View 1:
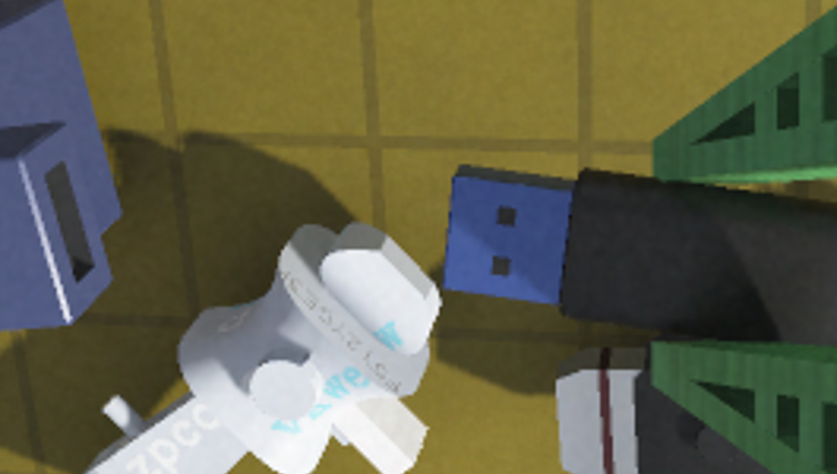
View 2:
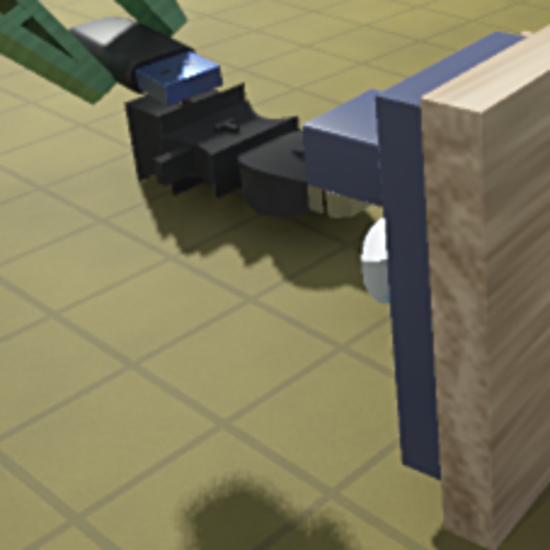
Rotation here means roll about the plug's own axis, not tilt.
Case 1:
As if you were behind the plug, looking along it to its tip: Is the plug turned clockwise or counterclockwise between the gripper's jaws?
Counterclockwise
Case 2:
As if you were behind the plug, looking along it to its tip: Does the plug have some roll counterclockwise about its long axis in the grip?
Yes
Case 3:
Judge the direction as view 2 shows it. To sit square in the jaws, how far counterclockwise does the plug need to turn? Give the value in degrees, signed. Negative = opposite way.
+21
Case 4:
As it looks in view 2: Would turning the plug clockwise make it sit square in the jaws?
No
